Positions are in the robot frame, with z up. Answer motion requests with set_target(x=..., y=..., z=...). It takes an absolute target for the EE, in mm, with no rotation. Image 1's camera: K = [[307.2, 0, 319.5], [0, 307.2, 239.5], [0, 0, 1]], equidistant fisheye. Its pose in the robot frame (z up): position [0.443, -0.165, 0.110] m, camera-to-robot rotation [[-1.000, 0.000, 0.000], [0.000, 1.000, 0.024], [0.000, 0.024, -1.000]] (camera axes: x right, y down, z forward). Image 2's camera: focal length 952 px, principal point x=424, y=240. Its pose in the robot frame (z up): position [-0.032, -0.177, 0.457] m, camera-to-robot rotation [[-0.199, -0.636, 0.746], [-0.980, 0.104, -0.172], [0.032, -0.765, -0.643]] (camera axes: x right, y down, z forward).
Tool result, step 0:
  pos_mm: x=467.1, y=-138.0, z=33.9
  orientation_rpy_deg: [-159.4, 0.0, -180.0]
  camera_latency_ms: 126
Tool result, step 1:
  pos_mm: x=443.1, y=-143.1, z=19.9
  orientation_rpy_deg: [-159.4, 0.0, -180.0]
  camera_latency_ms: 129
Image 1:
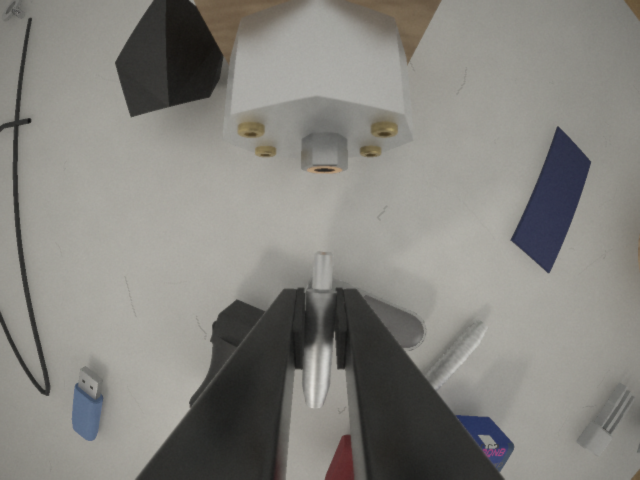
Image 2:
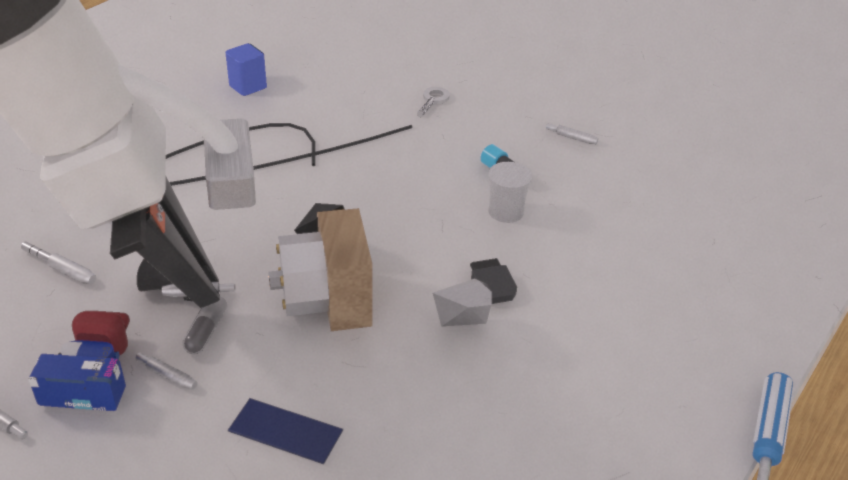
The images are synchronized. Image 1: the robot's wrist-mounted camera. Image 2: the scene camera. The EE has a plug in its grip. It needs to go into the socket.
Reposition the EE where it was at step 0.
set_target(x=467.1, y=-138.0, z=33.9)
